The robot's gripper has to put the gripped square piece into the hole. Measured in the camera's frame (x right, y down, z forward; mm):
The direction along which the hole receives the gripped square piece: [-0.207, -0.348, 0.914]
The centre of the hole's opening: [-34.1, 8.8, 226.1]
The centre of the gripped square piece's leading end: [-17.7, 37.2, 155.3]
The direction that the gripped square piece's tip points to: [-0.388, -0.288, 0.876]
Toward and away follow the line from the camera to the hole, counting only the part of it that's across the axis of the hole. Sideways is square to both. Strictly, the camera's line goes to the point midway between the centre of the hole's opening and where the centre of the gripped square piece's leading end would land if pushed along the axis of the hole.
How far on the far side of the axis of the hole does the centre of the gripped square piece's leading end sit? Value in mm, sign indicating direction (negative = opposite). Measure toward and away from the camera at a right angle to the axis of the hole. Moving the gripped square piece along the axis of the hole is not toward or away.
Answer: 1.4

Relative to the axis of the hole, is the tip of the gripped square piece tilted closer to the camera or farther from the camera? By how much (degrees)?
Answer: 1.3° farther

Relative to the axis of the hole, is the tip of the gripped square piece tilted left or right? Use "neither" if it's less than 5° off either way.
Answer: left
